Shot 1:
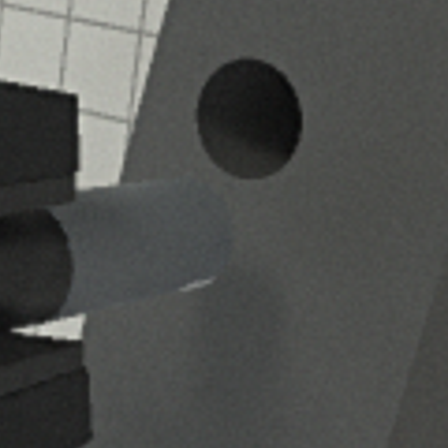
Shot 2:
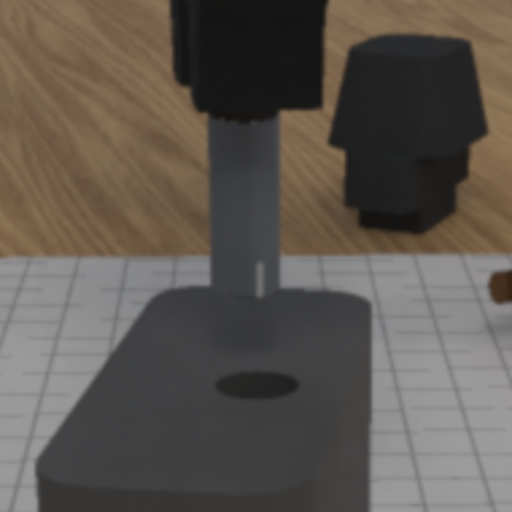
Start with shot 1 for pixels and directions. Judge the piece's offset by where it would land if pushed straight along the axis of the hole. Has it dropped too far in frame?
Yes
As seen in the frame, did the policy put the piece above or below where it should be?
Below
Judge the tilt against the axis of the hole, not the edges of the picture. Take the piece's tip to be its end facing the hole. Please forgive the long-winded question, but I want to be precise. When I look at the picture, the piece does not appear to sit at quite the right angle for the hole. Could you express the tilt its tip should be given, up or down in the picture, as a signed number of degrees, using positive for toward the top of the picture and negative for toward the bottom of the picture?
+2°
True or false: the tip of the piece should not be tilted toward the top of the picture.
False
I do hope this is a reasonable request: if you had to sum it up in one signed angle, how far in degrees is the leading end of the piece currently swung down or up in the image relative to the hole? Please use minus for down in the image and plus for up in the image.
-2°
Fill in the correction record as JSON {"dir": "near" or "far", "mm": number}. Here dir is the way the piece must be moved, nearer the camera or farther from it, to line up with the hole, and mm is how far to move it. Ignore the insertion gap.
{"dir": "near", "mm": 2.2}
